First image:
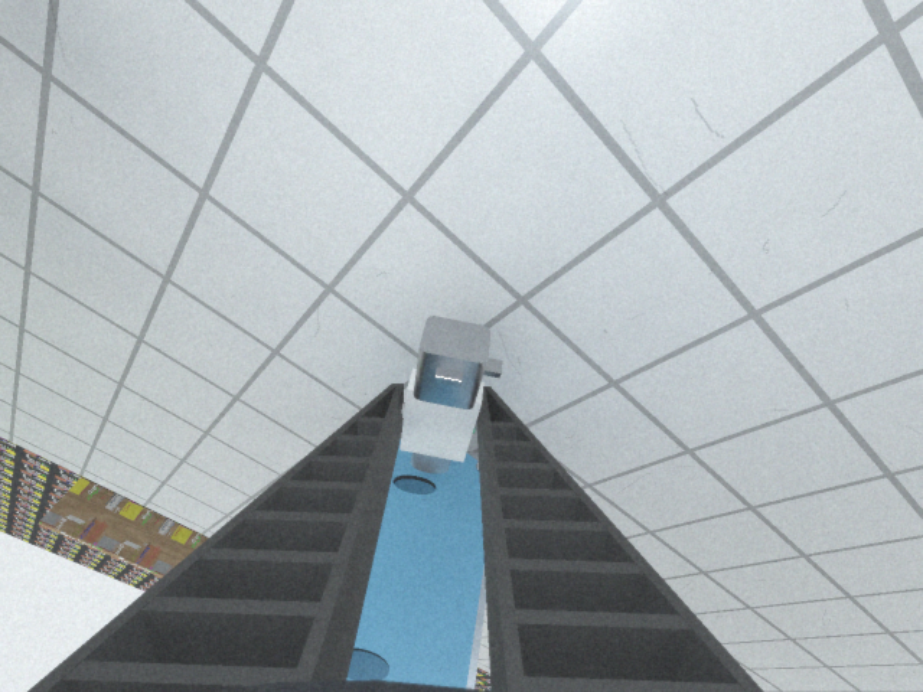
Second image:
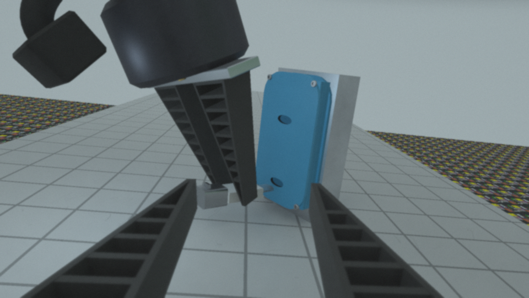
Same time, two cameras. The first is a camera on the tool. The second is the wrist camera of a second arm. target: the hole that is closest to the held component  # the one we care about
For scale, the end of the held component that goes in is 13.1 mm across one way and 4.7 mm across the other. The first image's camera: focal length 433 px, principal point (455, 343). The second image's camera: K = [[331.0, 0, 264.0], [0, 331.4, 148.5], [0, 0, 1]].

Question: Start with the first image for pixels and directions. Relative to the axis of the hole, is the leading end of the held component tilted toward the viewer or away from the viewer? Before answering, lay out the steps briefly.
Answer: Leading end at (429, 467)
50 mm back along its center line: (450, 368)
If it were straight, that would be at (428, 362)
The difference has a component of 5.7 px toward the viewer
At about 2.69 px/mm, that's 5.7 / 2.69 = 2.1 mm
Its tail end leans asin(2.1 / 50) = 2° that way, so its leading end points away from the viewer
So: Away
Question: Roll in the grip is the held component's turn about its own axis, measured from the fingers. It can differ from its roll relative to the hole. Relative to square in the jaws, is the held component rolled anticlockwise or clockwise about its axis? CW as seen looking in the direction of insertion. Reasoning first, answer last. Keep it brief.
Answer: Across its leading end, its midline runs from (411, 463) to (446, 470)
Square in the fingers, that would run from (411, 465) to (446, 468)
So it's rolled about 6° clockwise
So: Clockwise
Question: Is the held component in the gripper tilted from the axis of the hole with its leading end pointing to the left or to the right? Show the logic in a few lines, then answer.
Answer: Leading end at (429, 467)
50 mm back along its center line: (450, 368)
If it were straight, that would be at (428, 362)
The difference has a component of 21.0 px to the right
At about 3.81 px/mm, that's 21.0 / 3.81 = 5.5 mm
Its tail end leans asin(5.5 / 50) = 6° that way, so its leading end points to the left
So: Left
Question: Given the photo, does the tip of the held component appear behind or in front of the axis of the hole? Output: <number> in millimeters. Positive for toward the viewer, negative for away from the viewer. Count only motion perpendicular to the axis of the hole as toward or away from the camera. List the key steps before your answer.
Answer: The first image: leading end at (429, 467), hole at (414, 484)
The second image: leading end at (269, 187), hole at (276, 182)
Let g be the gap along the axis, d the offset away from the first image's camera, and s the offset to the right in the first image
s ≈ 5.1 mm
In the first image it looks 5.3 mm out along the axis: 0.5 g + 0.86 d - 0.03 s = 5.3
In the second image it looks 6.8 mm out along the axis: 0.73 g + 0.13 d + 0.67 s = 6.8
Solving: g = 3.9 mm, d = 4.1 mm
So: -4.1
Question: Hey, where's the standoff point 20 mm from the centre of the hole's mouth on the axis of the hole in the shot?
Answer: (412, 450)
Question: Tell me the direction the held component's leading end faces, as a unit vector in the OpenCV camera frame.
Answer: [-0.15, 0.71, 0.68]
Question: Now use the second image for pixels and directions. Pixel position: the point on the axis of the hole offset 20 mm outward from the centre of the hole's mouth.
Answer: (258, 186)
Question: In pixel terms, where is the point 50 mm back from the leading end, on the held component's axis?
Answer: (213, 195)
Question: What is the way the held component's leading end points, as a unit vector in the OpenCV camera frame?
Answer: [0.81, -0.05, 0.58]
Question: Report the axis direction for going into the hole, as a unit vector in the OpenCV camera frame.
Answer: [0.74, -0.09, 0.67]
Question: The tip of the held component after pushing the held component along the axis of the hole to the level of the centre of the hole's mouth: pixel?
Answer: (272, 186)
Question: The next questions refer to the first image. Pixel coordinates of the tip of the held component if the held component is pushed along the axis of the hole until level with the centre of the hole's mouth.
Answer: (429, 473)
